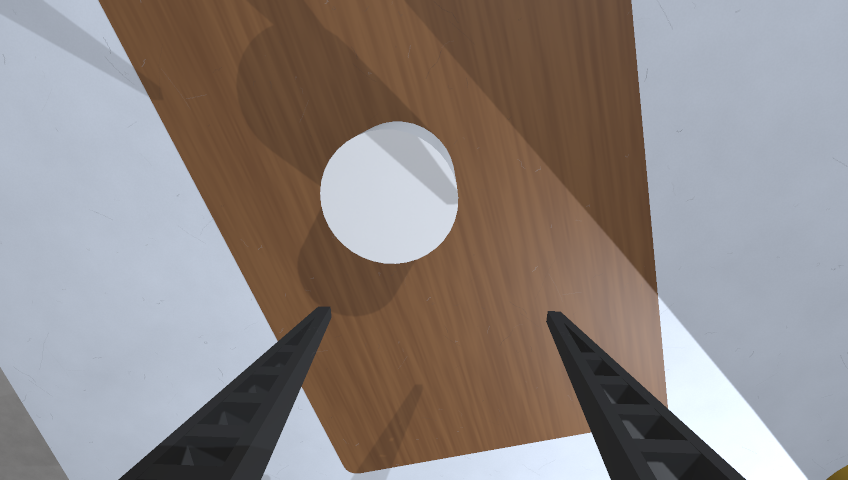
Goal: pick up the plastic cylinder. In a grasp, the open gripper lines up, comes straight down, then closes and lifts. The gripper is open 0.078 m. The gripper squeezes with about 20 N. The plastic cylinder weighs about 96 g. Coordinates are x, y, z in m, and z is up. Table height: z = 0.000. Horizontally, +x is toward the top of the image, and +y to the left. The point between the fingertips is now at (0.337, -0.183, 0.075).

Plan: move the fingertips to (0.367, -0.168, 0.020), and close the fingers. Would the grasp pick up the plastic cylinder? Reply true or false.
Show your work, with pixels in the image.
Open fingertips: (326, 193) and (492, 195)
Their height above the table: 0.020 m
Way in: clear.
The fingers overlap it by 0.021 m from their tips.
Width at the pads: 0.057 m
Once gripped, the pads press on it head-on.
Weight: about 96 g
Center of mass: (394, 189), 0.003 m horizontally from the middle of where it's gripped
The pads can hold that.
Answer: true

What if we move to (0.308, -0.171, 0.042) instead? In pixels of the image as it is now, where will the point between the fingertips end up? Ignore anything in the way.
(412, 328)

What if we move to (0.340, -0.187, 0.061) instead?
(448, 288)

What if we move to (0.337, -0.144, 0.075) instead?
(330, 311)

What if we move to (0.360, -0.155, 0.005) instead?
(385, 199)

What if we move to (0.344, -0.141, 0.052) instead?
(338, 266)

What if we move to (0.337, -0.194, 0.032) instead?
(462, 263)

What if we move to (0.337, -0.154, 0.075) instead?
(358, 312)
